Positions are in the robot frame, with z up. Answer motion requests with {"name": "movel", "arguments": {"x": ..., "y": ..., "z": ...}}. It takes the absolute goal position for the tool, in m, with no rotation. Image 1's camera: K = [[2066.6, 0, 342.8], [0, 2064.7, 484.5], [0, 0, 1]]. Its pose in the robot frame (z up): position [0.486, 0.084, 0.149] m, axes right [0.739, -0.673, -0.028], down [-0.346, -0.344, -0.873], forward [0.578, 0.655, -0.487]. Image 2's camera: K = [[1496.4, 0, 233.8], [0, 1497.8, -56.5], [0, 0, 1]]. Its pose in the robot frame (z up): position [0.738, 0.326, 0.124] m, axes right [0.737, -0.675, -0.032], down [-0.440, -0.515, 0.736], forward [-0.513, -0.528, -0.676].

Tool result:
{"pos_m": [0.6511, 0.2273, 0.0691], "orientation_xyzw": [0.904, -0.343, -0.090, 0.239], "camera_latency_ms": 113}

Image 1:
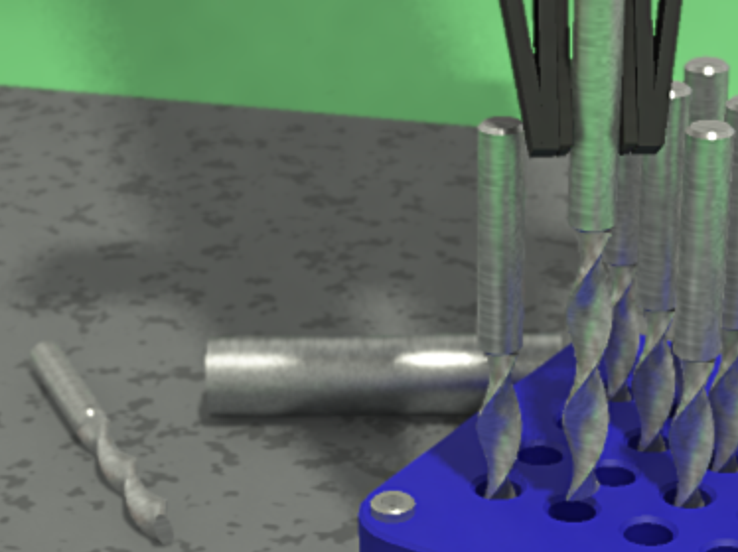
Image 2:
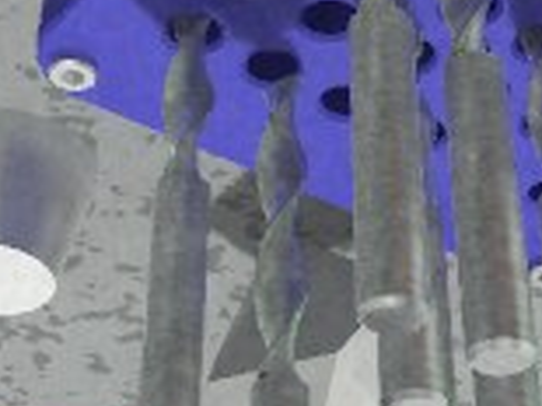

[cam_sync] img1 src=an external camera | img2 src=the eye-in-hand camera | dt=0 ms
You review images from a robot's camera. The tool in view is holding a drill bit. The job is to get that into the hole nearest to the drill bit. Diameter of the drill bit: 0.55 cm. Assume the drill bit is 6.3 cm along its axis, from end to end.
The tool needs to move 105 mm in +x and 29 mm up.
{"name": "movel", "arguments": {"x": 0.7561, "y": 0.2273, "z": 0.0981}}

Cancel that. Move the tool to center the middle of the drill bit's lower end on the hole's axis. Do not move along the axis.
{"name": "movel", "arguments": {"x": 0.6502, "y": 0.2282, "z": 0.0691}}
